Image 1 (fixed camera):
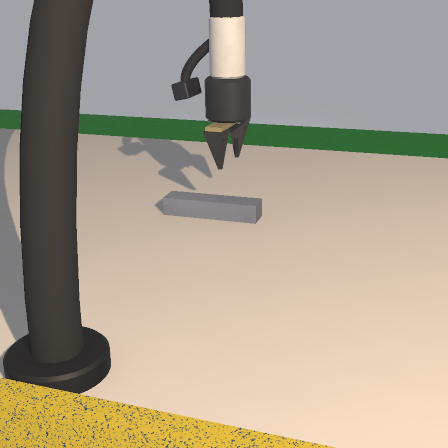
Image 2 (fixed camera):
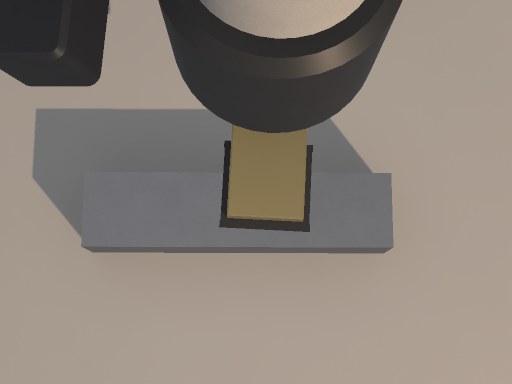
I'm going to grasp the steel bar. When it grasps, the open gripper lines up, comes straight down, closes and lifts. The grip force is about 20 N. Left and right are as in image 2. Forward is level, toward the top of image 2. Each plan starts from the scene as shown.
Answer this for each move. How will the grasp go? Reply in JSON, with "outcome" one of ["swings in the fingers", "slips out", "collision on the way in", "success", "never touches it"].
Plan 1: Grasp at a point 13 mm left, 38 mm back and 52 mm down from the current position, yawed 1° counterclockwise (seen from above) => {"outcome": "success"}
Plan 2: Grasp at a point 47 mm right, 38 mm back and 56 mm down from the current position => {"outcome": "swings in the fingers"}
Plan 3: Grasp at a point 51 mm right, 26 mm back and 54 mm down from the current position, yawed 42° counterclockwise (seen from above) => {"outcome": "slips out"}
